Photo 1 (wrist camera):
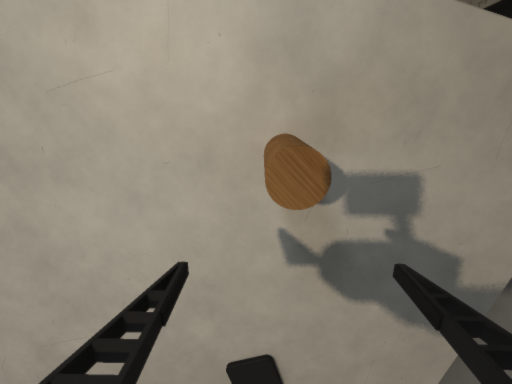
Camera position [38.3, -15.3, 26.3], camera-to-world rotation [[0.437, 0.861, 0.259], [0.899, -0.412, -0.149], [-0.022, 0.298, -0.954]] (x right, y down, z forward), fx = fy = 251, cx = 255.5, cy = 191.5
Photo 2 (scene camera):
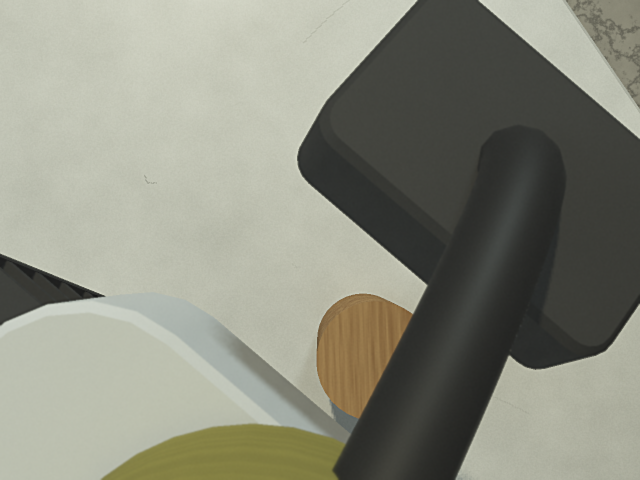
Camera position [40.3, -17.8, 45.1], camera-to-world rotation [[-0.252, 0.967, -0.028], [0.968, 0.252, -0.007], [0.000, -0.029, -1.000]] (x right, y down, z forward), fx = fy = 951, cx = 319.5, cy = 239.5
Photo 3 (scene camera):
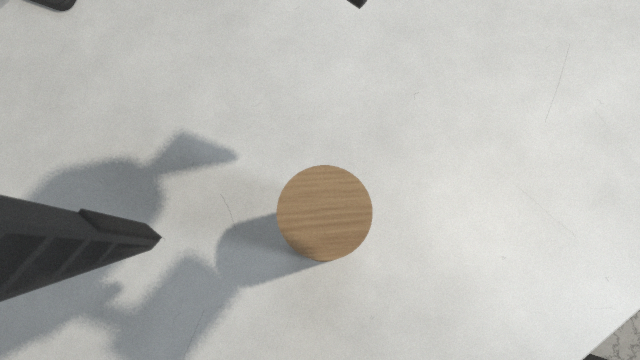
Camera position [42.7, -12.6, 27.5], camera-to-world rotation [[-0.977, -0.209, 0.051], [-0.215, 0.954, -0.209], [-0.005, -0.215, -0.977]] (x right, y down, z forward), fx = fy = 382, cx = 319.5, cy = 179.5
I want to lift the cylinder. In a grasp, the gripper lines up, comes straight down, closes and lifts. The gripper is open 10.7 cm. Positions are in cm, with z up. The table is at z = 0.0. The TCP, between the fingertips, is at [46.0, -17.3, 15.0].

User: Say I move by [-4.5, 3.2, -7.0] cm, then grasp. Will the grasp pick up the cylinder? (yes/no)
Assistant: no
